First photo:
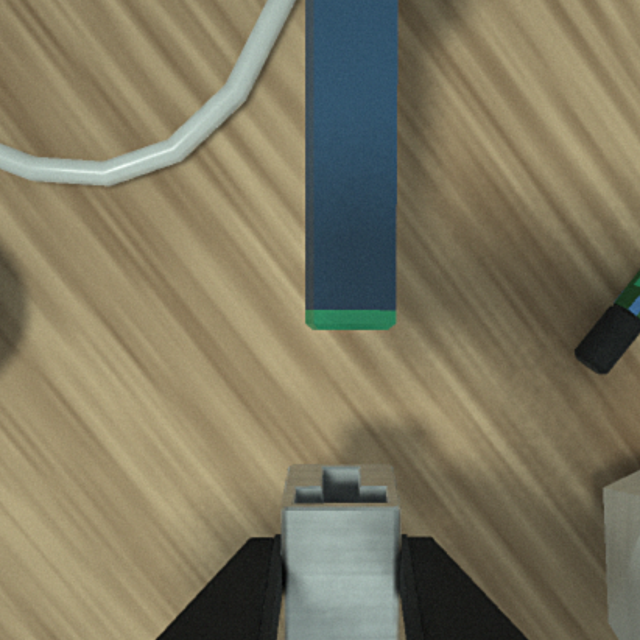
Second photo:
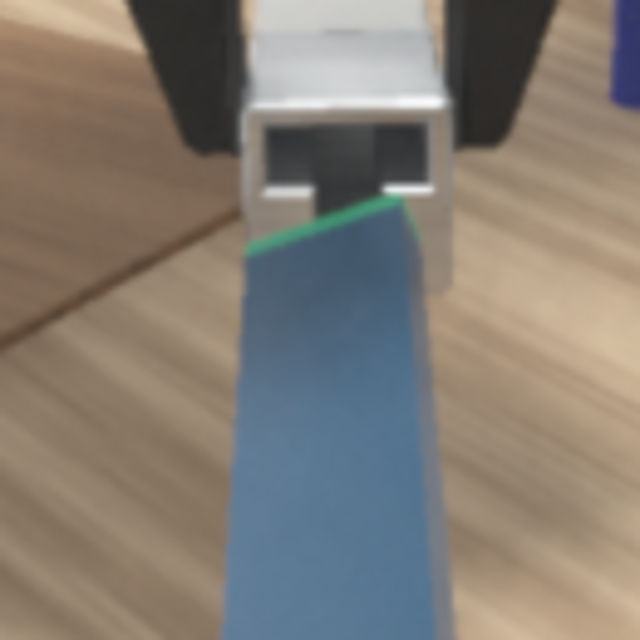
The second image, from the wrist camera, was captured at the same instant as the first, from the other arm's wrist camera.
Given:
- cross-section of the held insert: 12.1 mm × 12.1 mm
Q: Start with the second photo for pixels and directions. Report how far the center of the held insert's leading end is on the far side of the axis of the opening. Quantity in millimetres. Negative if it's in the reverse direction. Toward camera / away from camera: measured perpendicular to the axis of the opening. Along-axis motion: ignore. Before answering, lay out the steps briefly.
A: The second photo: tip at (352, 280), opening at (348, 203)
The first photo: tip at (340, 329), opening at (340, 483)
Let g be the gap along the axis, d the offset away from the second photo's camera, and s the offset to the right in the second photo
s ≈ 0.0 mm
In the second photo it looks 5.7 mm out along the axis: 0.3 g + 0.95 d = 5.7
In the first photo it looks 22.1 mm out along the axis: 0.92 g + 0.39 d - 0.01 s = 22.1
Solving: g = 24.8 mm, d = -1.8 mm
=> -1.8
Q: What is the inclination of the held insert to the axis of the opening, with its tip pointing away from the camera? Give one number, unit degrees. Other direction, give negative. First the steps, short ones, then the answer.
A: Tip at (352, 280)
30 mm back along its center line: (359, 513)
If it were straight, that would be at (361, 442)
The difference has a component of 73.6 px away from the camera
At about 14.87 px/mm, that's 73.6 / 14.87 = 4.9 mm
Its rear end leans asin(4.9 / 30) = 9° that way, so its tip points toward the camera
=> -9
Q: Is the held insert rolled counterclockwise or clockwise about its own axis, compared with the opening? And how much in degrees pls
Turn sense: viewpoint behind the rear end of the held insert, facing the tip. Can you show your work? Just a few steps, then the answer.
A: Across its tip, its midline runs from (286, 302) to (418, 257)
Matched to the opening, that would run from (282, 281) to (422, 278)
So it's rolled about 20° counterclockwise
=> Counterclockwise, 20°
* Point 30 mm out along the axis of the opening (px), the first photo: (340, 292)
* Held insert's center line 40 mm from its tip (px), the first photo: (341, 48)
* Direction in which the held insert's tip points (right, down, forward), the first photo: [0.00, 1.00, 0.06]
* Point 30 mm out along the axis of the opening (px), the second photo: (355, 326)
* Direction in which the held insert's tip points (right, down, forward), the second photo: [-0.01, -0.49, 0.87]
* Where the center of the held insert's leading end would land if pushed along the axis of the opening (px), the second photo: (347, 183)
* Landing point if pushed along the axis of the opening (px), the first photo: (341, 488)
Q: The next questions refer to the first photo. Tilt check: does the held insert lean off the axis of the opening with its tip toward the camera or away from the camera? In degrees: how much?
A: Toward, 10°
